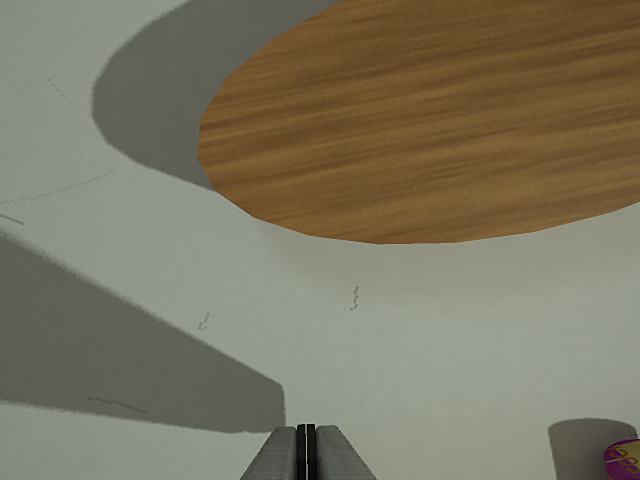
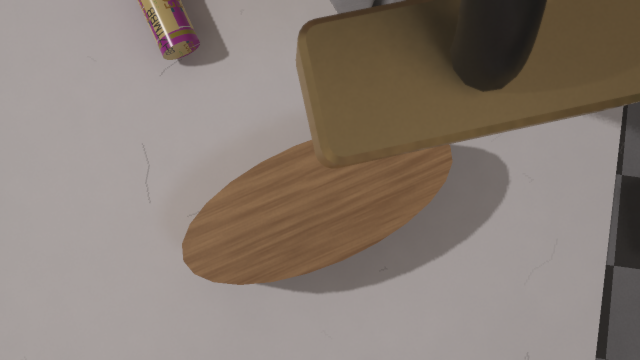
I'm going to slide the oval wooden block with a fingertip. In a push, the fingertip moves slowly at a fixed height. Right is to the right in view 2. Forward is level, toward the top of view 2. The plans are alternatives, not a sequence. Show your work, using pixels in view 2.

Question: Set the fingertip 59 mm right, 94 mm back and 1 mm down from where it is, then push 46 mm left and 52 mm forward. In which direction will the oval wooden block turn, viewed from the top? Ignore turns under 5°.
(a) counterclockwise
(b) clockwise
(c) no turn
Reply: Center of mass: (318, 205)
Path: (518, 256) to (397, 124)
Looking along the push, its line passes 45 mm right of the center of mass.
Pushing on the right turns it counterclockwise.
Answer: a

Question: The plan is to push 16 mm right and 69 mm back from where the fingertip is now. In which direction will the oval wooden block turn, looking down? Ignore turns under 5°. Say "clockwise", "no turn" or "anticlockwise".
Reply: Center of mass: (318, 205)
Path: (363, 21) to (406, 191)
Looking along the push, its line passes 35 mm left of the center of mass.
Pushing on the left turns it clockwise.
Answer: clockwise

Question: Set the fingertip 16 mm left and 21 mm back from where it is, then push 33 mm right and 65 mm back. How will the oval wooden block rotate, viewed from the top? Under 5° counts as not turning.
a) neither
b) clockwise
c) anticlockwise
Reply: Center of mass: (318, 205)
Path: (324, 70) to (408, 235)
Looking along the push, its line passes 26 mm left of the center of mass.
Pushing on the left turns it clockwise.
Answer: b
